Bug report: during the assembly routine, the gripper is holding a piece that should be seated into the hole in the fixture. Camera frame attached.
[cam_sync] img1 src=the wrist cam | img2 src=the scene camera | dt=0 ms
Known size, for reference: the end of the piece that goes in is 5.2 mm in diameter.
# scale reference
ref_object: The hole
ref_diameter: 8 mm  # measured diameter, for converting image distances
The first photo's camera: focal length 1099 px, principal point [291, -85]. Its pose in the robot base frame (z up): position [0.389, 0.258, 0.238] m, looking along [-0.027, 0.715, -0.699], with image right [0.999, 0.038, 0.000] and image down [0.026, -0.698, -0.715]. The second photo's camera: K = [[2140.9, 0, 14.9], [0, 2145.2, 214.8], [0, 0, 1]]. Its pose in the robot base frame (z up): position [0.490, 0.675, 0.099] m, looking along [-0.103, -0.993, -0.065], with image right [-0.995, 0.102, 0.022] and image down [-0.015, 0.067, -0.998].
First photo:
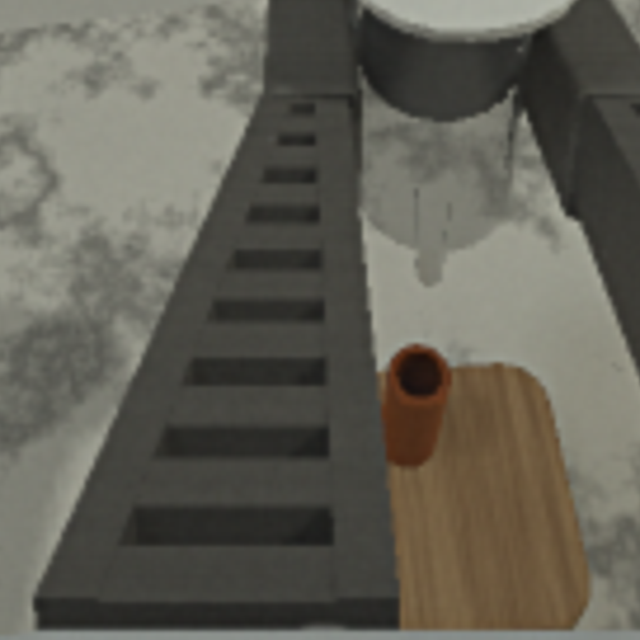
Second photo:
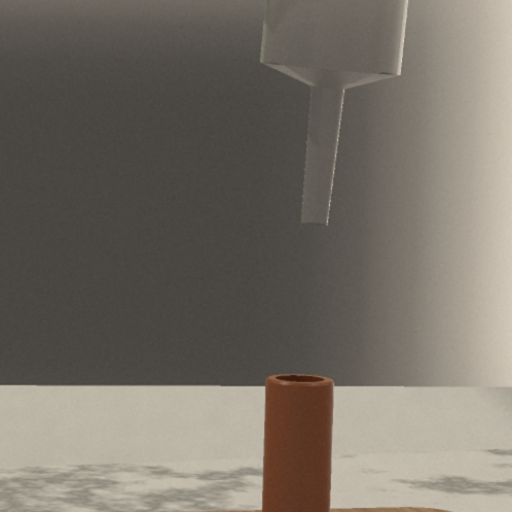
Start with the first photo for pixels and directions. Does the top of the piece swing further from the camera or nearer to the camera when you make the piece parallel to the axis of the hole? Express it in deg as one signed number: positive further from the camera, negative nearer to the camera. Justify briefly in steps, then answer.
If it were straight, the piece would be seen about 28° from end-on
It's seen about 30° from end-on
Its top leans 30 - 28 = 2° further from the camera, so its bottom points nearer to the camera
Final answer: -2
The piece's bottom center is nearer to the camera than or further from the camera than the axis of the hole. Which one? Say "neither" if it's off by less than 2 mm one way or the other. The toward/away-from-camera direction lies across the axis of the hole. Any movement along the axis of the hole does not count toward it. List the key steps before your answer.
The first photo: bottom at [429, 274], hole at [419, 374]
The second photo: bottom at [314, 224], hole at [299, 378]
Let g be the gap along the axis, d the offset away from the first photo's camera, and s the offset to the right in the first photo
s ≈ -1.4 mm
In the first photo it looks 14.6 mm out along the axis: 0.4 g + 0.92 d + 0.01 s = 14.6
In the second photo it looks 24.5 mm out along the axis: 0.99 g - 0.14 d = 24.5
Solving: g = 25.4 mm, d = 4.8 mm
Final answer: Further
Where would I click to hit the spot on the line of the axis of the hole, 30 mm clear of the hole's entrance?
[435, 290]
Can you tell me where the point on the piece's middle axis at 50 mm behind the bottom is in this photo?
[438, 68]
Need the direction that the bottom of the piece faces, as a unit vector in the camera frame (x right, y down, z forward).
[0.06, 0.74, 0.66]
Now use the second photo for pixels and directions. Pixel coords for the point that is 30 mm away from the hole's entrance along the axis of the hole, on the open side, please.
[305, 192]
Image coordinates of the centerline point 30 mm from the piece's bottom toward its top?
[333, 34]
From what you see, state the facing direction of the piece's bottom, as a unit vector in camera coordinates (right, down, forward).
[-0.09, 0.99, 0.10]
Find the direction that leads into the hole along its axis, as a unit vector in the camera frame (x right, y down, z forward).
[-0.02, 1.00, 0.07]
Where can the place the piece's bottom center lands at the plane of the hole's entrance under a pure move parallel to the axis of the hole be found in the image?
[309, 383]
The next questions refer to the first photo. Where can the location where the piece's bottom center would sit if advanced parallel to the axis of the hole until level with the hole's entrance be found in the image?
[416, 345]
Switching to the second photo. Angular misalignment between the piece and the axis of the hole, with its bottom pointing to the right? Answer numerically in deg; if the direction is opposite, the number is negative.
-4
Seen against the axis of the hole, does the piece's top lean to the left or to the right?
Right
